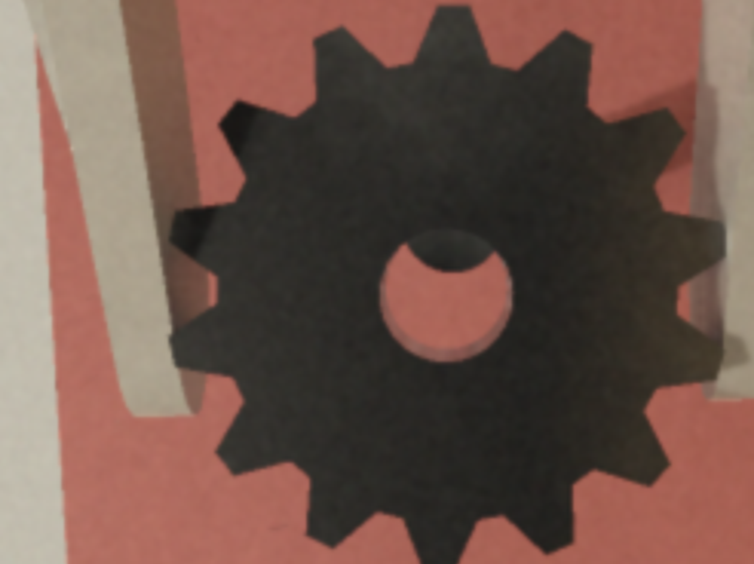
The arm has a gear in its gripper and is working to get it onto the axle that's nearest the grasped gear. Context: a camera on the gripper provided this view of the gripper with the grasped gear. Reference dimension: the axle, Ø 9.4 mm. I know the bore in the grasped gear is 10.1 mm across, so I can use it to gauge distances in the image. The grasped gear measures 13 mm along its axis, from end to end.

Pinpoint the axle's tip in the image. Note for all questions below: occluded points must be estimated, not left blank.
[452, 221]
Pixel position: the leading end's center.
[446, 288]
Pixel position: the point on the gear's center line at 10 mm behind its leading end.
[446, 293]
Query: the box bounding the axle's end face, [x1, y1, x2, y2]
[401, 168, 504, 273]
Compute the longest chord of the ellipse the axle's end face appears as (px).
105 px
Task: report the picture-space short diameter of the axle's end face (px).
103 px
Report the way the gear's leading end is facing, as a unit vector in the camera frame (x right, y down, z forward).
[0.04, -0.14, 0.99]
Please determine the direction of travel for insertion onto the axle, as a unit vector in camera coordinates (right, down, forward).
[0.04, -0.14, 0.99]
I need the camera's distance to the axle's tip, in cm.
15.5 cm
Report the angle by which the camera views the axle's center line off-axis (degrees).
0.2°
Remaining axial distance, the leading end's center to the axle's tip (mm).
Can't tell exactly when looking along the axis: roughly 3 to 19 mm. A look from the side would help.
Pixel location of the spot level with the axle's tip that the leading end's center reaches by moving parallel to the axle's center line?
[446, 282]
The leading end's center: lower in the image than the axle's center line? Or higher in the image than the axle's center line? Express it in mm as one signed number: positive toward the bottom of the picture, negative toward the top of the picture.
+6
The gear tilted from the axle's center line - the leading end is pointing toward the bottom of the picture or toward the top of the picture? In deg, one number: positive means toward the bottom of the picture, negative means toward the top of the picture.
0.0
